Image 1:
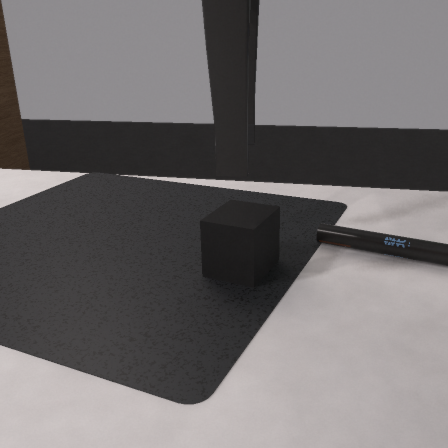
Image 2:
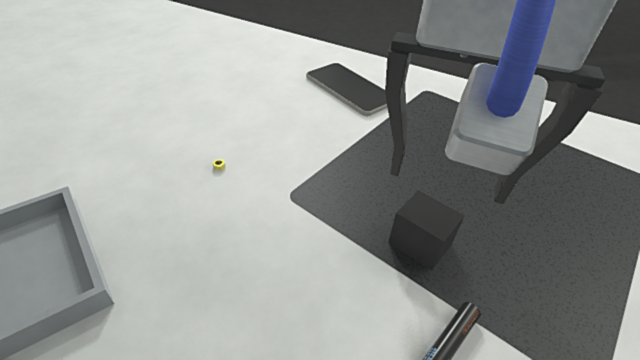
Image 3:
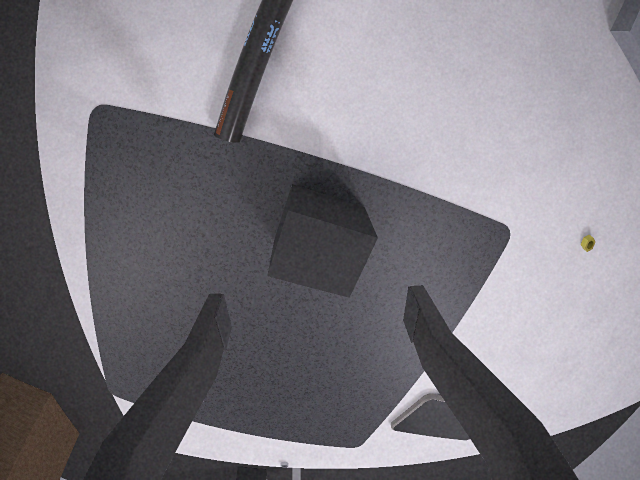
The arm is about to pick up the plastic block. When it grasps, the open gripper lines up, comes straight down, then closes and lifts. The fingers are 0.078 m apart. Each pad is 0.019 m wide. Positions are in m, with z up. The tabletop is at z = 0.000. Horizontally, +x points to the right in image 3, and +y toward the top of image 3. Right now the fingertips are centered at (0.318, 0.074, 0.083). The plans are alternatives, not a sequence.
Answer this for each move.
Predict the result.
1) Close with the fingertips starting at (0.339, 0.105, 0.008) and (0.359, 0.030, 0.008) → It slips out as the fingers close.
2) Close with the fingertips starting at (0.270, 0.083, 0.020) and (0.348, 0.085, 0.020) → A finger hits the plastic block on the way in.
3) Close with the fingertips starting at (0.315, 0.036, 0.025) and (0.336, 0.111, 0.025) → It's held firmly, and lifts cleanly.
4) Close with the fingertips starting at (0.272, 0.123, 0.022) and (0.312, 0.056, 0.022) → A finger hits the plastic block on the way in.
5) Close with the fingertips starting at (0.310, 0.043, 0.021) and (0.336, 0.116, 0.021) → It's held firmly, and lifts cleanly.
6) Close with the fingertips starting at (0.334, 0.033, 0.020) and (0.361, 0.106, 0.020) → It's held firmly, and lifts cleanly.
